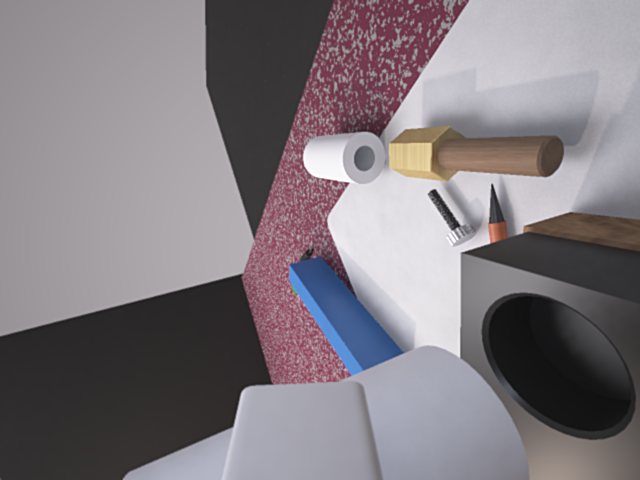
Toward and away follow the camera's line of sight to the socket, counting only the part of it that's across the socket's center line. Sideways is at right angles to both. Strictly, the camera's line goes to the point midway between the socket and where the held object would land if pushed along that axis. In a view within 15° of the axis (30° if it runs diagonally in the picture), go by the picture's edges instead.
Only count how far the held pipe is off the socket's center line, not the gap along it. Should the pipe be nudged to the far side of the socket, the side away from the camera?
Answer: Yes

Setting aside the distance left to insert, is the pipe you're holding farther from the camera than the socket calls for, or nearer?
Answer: Nearer

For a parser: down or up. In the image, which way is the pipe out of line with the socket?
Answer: down
